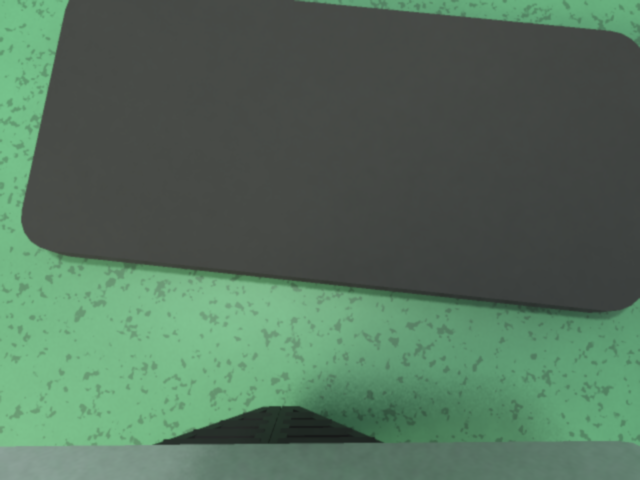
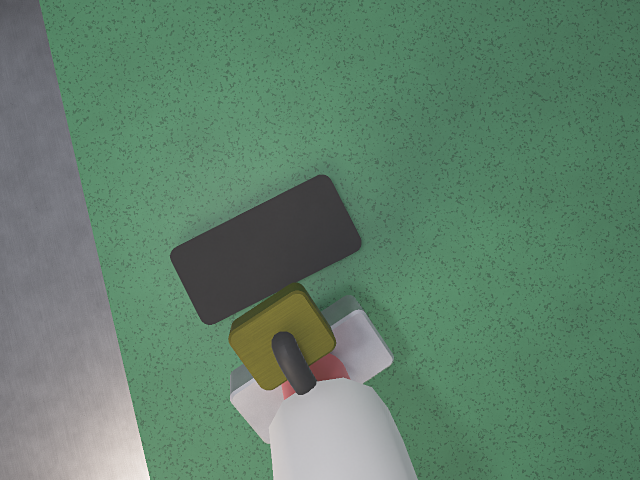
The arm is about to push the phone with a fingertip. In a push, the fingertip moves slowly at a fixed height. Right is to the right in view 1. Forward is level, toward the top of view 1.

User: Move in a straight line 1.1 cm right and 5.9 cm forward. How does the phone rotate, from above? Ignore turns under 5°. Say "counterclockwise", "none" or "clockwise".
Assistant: none

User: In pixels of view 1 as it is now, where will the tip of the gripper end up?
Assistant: (325, 203)

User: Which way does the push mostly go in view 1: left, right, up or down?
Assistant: up

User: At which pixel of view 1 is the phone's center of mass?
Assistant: (340, 143)

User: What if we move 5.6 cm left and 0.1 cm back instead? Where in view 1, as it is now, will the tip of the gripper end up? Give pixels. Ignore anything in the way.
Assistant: (54, 435)

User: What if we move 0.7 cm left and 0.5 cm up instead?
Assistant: (250, 436)
